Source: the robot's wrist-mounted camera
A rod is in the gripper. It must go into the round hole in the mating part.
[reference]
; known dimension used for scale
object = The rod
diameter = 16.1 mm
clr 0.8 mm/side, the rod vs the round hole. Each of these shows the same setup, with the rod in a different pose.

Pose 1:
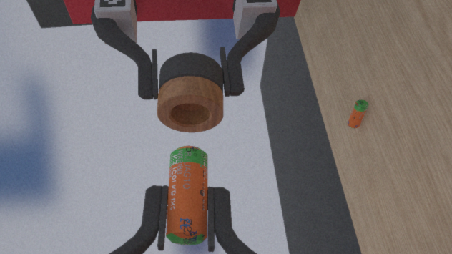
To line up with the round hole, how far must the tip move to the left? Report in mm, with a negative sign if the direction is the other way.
0.0
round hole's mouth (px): x=190, y=116
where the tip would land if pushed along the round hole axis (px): x=190, y=116

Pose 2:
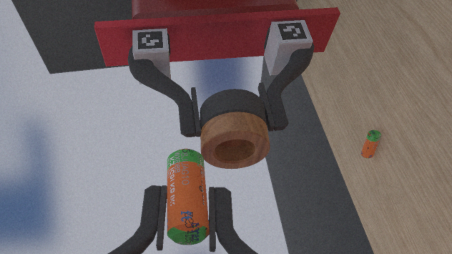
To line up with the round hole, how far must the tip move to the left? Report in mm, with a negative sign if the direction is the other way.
-21.9
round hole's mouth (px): x=235, y=152
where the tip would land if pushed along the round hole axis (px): x=185, y=154

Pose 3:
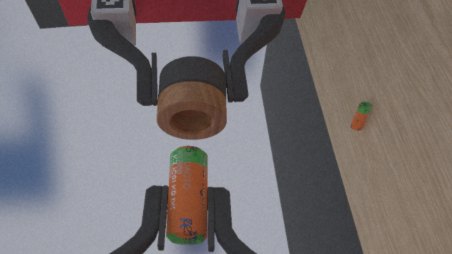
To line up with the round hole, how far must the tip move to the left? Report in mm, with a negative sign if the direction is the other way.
-0.7
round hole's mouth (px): x=191, y=123
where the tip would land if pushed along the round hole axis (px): x=189, y=129

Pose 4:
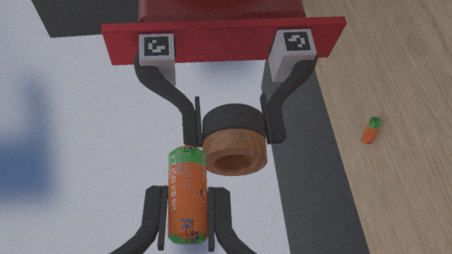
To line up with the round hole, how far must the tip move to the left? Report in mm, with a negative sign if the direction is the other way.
-21.0
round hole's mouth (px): x=234, y=164
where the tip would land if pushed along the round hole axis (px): x=187, y=151

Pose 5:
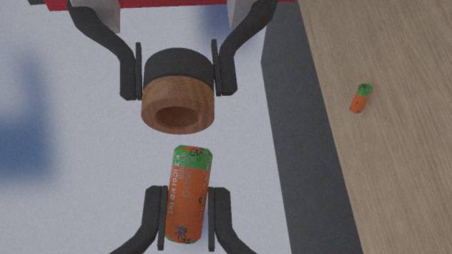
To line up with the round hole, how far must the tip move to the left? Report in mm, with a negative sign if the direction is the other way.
7.0
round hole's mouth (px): x=177, y=118
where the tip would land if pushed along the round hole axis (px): x=194, y=122

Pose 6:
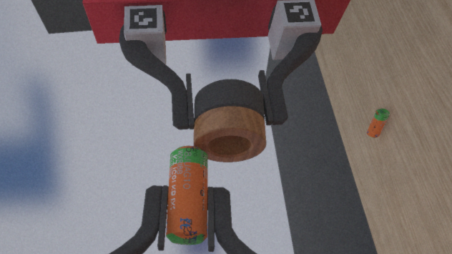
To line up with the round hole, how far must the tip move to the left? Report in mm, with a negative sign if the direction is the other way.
-17.0
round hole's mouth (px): x=229, y=147
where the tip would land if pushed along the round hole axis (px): x=189, y=152

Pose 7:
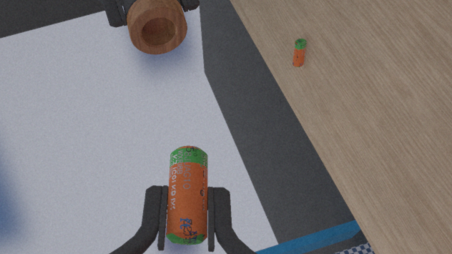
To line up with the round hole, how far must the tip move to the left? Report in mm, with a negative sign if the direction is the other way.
-0.7
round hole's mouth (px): x=159, y=33
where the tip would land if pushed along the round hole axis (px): x=157, y=30

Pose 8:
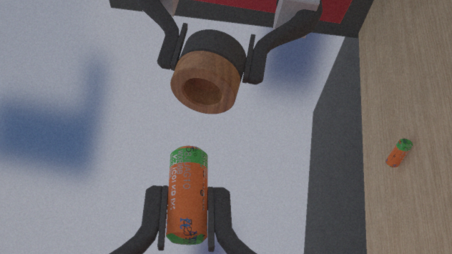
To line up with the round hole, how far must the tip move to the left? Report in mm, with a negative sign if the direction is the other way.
2.9
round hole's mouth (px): x=202, y=93
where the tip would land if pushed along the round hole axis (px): x=205, y=102
